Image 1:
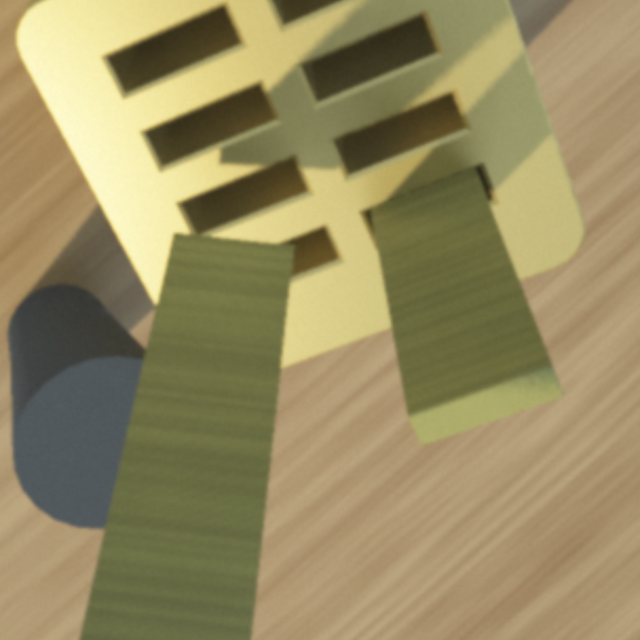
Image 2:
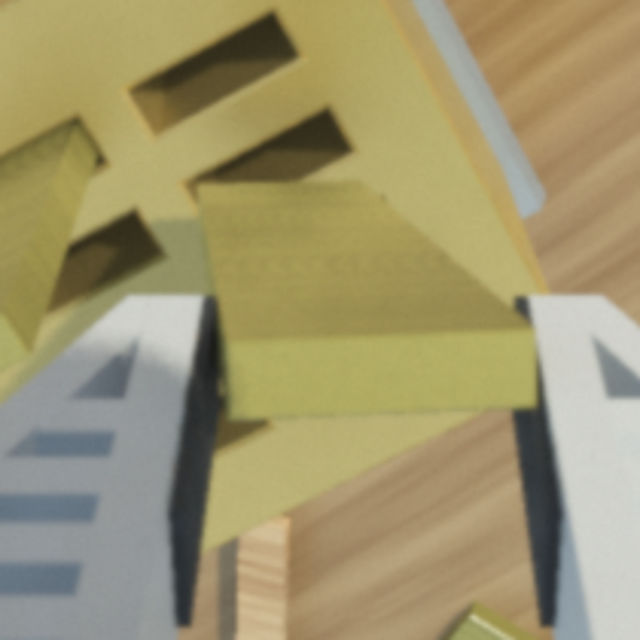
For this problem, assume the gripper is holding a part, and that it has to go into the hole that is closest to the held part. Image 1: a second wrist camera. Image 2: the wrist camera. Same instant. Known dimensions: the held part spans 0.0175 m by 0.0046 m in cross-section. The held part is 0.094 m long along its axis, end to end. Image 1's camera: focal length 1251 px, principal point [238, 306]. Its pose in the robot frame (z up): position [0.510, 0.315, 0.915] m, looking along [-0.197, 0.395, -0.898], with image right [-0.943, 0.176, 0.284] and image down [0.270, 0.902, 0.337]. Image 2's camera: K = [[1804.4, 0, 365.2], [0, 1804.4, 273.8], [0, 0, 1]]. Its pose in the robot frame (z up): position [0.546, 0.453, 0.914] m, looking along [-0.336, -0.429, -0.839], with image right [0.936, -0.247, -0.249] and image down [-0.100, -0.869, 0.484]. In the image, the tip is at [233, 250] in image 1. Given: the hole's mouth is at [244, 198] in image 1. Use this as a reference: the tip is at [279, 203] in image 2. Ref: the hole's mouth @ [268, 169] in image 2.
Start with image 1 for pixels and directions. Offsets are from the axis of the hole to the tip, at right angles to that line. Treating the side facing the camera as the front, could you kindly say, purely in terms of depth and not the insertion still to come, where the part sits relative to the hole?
Behind it
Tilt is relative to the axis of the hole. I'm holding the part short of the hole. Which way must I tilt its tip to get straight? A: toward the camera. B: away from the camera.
B
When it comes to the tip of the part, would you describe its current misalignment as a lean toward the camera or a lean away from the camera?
Toward
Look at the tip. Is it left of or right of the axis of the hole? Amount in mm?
Left, 1.4 mm
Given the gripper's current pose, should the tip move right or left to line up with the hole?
Right
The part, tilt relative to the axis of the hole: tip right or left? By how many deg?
Right, 4.4 deg
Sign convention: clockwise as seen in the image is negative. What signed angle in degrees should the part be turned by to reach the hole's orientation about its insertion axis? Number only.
28.2
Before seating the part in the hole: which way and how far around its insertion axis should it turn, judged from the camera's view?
counterclockwise 28.2°
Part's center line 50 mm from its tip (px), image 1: [187, 519]
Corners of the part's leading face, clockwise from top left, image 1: [173, 231], [294, 244], [291, 268], [172, 255]
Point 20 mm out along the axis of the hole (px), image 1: [242, 255]
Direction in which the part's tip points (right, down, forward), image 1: [0.10, -0.65, 0.75]
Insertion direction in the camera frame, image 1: [0.02, -0.48, 0.88]
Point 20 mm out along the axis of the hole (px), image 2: [267, 226]
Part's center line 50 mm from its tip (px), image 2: [318, 267]
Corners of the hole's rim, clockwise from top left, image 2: [183, 185], [328, 108], [354, 153], [210, 230]
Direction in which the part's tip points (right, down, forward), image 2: [-0.11, -0.14, 0.98]
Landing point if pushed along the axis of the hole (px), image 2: [280, 159]
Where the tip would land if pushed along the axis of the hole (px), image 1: [235, 205]
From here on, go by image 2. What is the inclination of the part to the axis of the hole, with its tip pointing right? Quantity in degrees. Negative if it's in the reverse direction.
-3.5
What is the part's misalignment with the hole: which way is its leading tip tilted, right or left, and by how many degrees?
Left, 3.5 degrees
